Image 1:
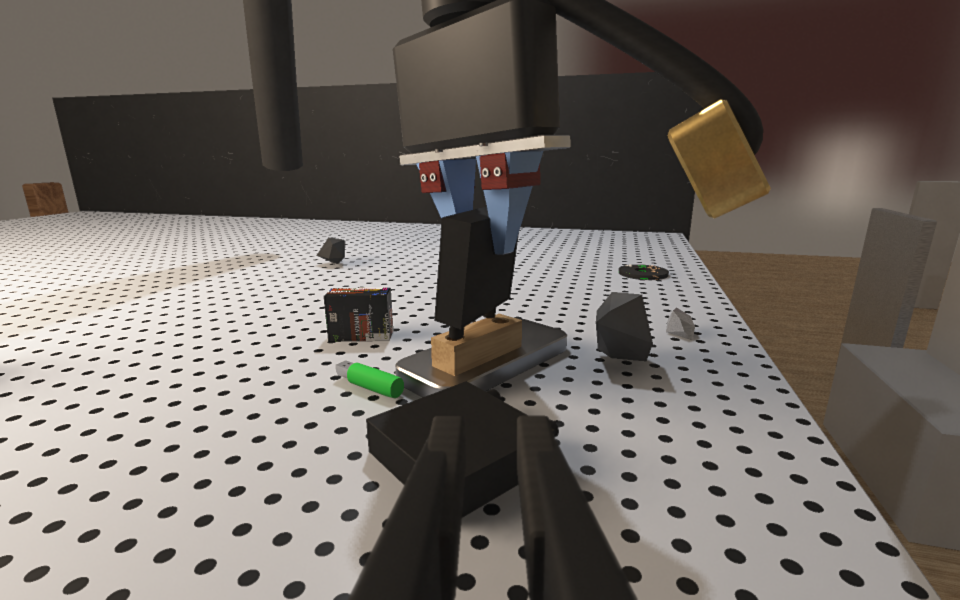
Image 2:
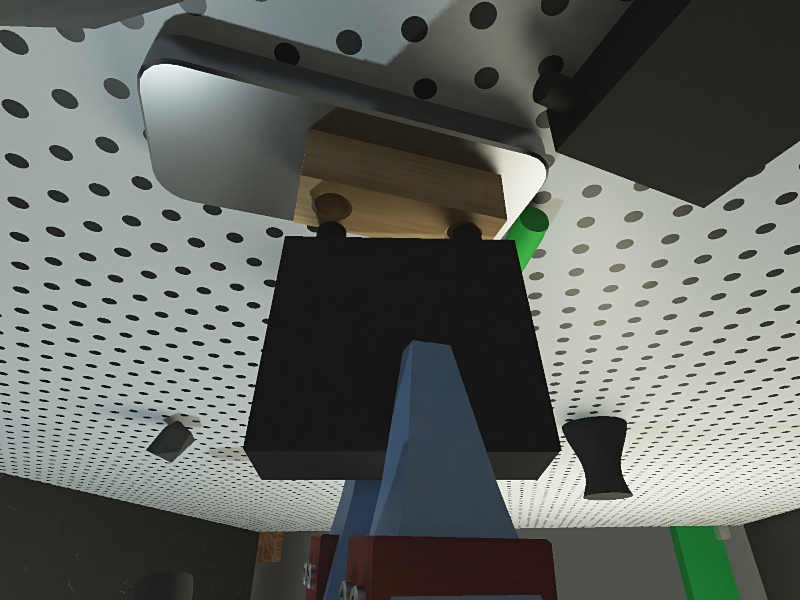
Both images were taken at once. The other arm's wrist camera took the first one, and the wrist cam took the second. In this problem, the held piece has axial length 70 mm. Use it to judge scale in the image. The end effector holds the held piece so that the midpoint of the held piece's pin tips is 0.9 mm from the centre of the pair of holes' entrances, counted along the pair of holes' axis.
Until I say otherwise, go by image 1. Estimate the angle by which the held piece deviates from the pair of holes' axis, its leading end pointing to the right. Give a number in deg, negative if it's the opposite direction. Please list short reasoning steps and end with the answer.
Leading end at (473, 325)
50 mm back along its center line: (481, 246)
If it were straight, that would be at (472, 244)
The difference has a component of 9.1 px to the right
At about 1.74 px/mm, that's 9.1 / 1.74 = 5.2 mm
Its rear end leans asin(5.2 / 50) = 6° that way, so its leading end points to the left
So: -6
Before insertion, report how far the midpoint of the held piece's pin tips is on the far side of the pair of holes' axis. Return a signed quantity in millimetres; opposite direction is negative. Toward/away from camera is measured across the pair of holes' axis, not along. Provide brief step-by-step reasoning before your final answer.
Image 1: leading end at (473, 325), pair of holes at (478, 328)
Image 2: leading end at (399, 232), pair of holes at (399, 221)
Let g be the gap along the axis, d the offset away from image 1's camera, and s the offset to the right in image 1
s ≈ -3.3 mm
In image 1 it looks 1.5 mm out along the axis: 0.94 g + 0.35 d = 1.5
In image 2 it looks -0.1 mm across the axis (right is positive): -0.88 d - 0.47 s = -0.1
Solving: g = 0.9 mm, d = 1.9 mm
So: 1.9
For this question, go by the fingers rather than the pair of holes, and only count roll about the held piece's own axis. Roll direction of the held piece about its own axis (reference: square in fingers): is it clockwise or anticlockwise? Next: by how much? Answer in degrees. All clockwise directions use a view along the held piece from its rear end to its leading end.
anticlockwise, 15°
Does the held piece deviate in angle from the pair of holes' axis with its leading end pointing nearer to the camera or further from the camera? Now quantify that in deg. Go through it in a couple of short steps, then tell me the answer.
If it were straight, the held piece would be seen about 70° from end-on
It's seen about 66° from end-on
Its rear end leans 70 - 66 = 4° nearer to the camera, so its leading end points further from the camera
So: further, 4°
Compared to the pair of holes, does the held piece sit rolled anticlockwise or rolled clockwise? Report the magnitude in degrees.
anticlockwise, 15°
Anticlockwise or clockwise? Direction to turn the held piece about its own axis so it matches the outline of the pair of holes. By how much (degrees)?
clockwise, 15°
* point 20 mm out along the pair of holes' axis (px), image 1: (478, 296)
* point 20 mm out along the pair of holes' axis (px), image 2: (399, 278)
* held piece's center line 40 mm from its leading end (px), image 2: (400, 345)
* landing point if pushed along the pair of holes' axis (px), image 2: (399, 229)
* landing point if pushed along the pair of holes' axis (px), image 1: (473, 327)
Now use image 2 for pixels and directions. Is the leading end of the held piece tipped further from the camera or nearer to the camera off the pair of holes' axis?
further
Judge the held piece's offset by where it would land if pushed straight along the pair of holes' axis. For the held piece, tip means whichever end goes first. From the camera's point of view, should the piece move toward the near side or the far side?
Toward the near side.
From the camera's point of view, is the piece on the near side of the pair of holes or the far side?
The far side.
